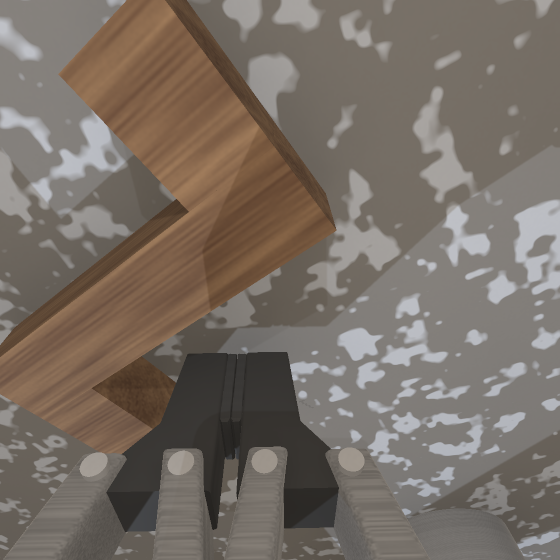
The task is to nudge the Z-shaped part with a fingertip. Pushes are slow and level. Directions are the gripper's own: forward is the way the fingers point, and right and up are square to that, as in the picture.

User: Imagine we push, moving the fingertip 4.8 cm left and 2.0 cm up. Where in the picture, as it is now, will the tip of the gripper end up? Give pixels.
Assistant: (17, 313)

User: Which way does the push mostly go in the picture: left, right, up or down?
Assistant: left

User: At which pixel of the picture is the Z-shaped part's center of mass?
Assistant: (144, 288)

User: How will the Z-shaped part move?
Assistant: It slides, and turns clockwise by about 35° (seen from above).

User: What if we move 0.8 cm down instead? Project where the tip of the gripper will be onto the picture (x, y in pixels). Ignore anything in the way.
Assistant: (241, 395)

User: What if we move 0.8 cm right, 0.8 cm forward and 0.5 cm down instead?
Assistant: (272, 363)

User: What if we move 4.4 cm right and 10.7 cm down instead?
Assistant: (367, 558)
